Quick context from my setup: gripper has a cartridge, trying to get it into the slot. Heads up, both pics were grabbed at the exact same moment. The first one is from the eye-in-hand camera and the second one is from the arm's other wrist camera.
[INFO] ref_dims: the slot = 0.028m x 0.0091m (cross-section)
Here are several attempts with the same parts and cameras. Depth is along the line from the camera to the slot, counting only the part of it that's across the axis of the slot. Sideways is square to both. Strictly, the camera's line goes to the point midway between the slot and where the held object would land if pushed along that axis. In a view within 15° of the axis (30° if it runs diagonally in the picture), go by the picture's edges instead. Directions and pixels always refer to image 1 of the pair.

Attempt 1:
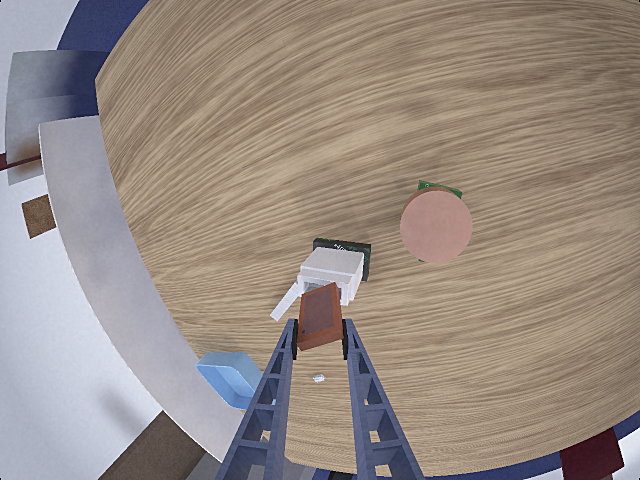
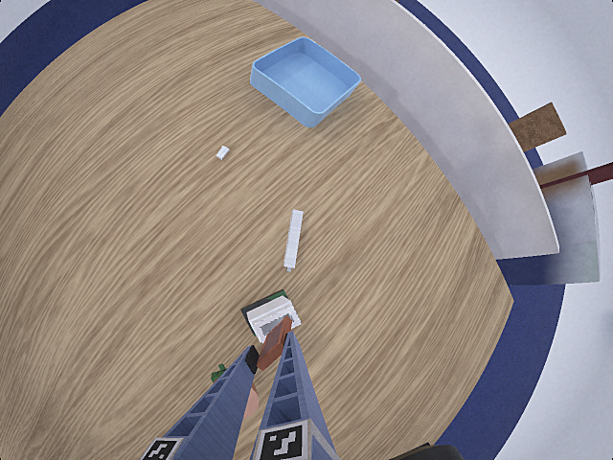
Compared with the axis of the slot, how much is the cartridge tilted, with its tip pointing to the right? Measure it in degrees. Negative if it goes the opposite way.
-17
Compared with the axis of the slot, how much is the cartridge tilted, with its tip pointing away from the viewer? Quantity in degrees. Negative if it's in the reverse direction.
9
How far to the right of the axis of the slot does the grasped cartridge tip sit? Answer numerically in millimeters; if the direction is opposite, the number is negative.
-1.0
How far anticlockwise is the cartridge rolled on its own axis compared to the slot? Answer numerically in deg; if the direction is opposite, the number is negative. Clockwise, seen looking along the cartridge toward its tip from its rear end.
24

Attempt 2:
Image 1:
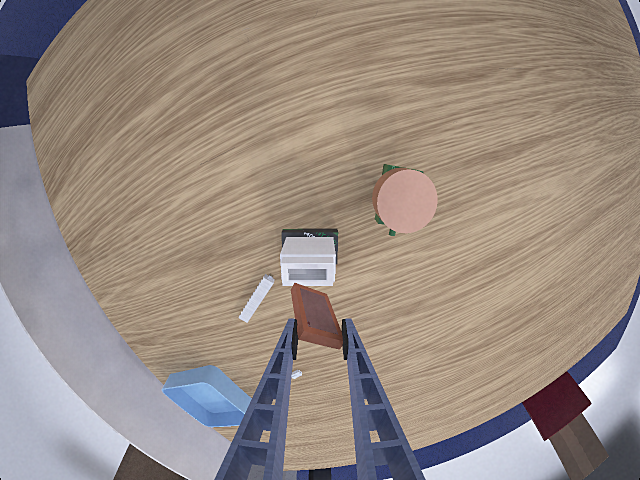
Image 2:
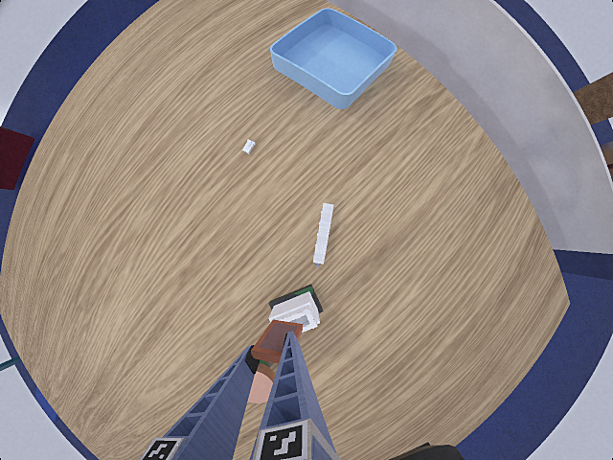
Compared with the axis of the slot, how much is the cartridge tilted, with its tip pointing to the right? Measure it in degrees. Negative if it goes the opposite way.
-10
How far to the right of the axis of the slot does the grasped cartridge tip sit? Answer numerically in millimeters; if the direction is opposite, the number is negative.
2.2
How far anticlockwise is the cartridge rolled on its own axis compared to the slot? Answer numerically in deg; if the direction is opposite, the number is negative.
-28

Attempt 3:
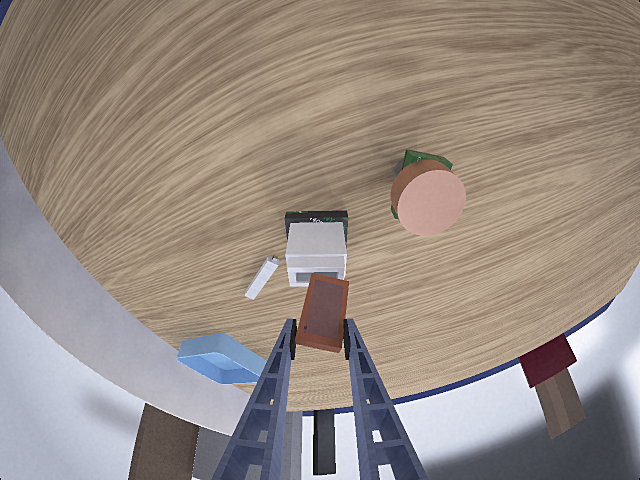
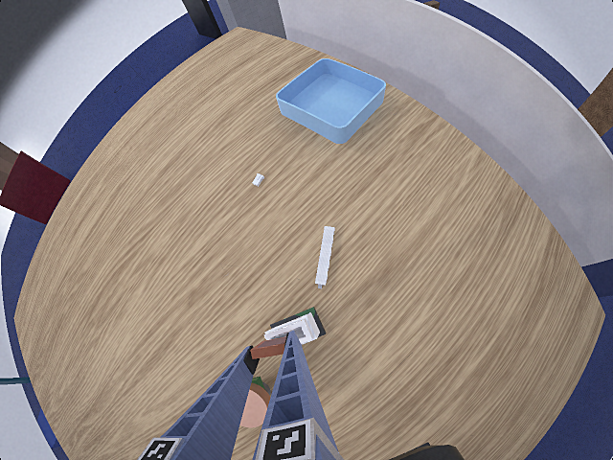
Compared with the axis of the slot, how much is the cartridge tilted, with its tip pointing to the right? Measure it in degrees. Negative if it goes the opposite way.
9
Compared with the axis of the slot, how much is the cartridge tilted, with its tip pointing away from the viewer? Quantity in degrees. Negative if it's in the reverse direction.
0
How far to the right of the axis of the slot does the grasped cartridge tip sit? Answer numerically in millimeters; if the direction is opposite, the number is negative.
8.9
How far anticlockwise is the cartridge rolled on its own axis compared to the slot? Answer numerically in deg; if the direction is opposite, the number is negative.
-11
